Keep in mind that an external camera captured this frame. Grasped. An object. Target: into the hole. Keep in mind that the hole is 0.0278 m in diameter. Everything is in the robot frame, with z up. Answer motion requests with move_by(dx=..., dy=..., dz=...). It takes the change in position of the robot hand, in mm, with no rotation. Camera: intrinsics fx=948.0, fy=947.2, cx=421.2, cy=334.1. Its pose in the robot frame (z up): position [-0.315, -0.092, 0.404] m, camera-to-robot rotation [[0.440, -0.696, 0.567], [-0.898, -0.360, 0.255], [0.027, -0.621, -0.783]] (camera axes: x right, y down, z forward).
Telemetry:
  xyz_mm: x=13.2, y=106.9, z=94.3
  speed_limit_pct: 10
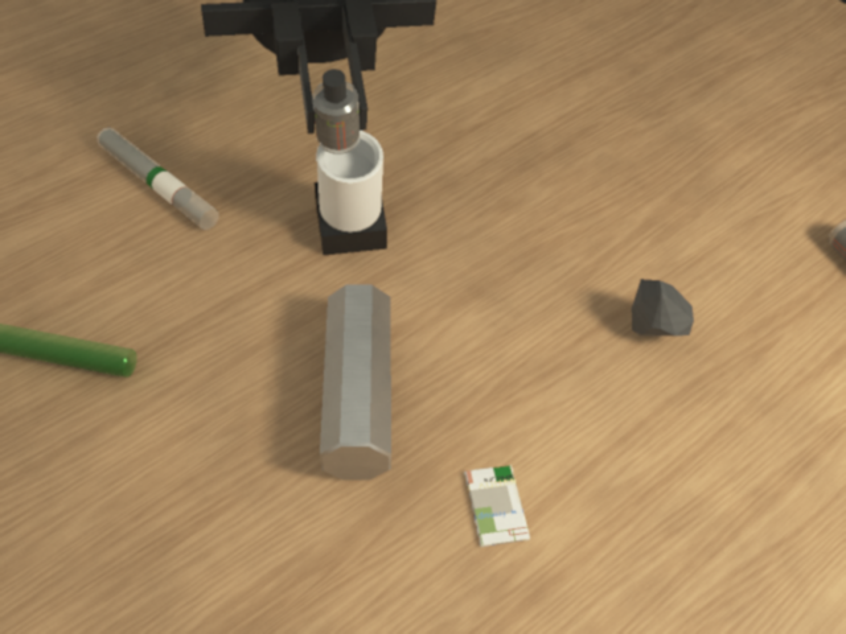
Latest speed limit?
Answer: 10%
